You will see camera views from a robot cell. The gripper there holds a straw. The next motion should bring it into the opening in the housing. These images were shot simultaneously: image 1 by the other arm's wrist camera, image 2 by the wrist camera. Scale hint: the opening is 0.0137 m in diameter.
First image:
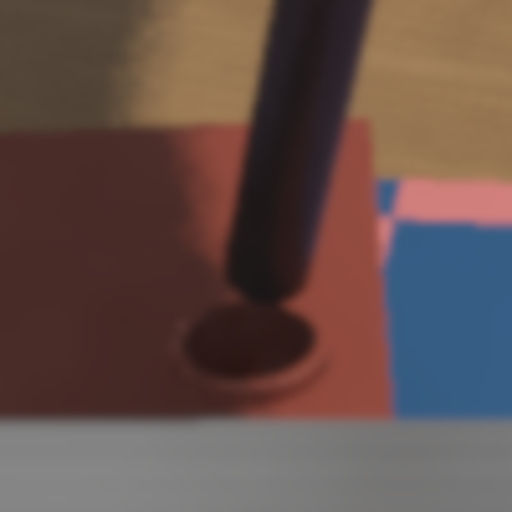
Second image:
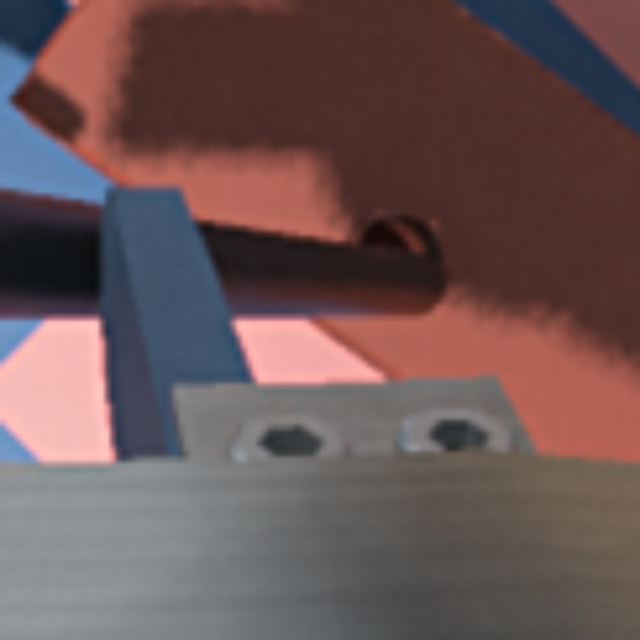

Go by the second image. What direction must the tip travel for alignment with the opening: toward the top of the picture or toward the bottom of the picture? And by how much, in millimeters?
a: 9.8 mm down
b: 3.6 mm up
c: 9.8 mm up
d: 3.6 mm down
b
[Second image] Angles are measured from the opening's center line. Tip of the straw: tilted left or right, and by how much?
Right by 21°
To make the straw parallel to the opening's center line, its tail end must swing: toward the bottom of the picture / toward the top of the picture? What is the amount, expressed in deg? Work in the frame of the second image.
down, 1°
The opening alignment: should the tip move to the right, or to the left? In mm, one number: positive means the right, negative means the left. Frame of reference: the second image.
-1.7
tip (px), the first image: [266, 269]
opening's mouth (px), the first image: [250, 340]
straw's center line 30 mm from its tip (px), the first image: [310, 61]
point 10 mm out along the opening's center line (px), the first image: [244, 256]
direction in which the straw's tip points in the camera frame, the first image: [-0.13, 0.74, 0.66]
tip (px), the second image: [415, 285]
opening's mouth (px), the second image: [397, 260]
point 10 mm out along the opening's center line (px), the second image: [406, 259]
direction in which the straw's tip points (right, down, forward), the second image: [0.48, 0.12, 0.87]
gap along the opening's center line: 6.2 mm
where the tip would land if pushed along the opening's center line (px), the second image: [409, 284]
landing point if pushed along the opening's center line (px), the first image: [269, 320]
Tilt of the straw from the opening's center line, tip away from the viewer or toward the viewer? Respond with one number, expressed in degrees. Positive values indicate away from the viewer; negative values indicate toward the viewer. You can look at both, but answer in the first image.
19
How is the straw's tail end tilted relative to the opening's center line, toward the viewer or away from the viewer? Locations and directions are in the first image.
toward
